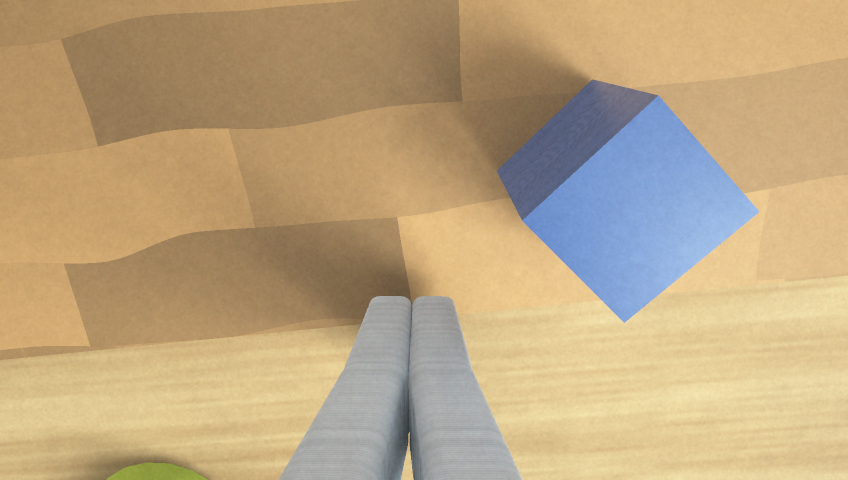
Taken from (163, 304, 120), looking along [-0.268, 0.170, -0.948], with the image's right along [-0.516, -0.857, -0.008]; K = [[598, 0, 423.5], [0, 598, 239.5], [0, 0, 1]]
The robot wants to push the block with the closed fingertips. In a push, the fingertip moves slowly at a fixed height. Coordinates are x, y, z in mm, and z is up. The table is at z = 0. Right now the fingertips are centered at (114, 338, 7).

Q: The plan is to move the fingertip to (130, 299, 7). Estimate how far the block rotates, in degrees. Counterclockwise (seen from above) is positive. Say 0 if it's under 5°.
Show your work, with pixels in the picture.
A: The push goes from (412, 337) to (538, 179).
In the picture, it goes mostly up.
The center of mass is at (606, 188). Projected to the push's height, it's at (591, 175).
The push's line passes left of the center of mass.
Pushing up, left of the center of mass, turns it clockwise.
Answer: -33
